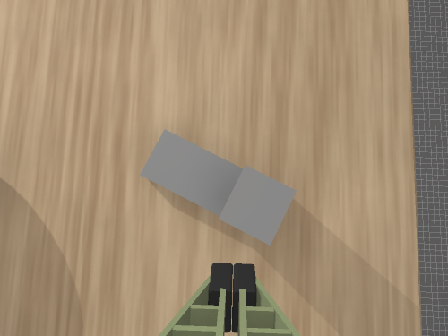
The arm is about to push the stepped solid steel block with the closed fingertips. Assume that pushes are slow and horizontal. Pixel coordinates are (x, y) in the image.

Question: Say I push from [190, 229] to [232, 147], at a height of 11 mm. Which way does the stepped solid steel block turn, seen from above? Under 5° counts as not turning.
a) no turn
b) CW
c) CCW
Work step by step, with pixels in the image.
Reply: In the image, it goes mostly up.
The center of mass is at [232, 192].
The push's line passes left of the center of mass.
Pushing up, left of the center of mass, turns it clockwise.
Answer: b
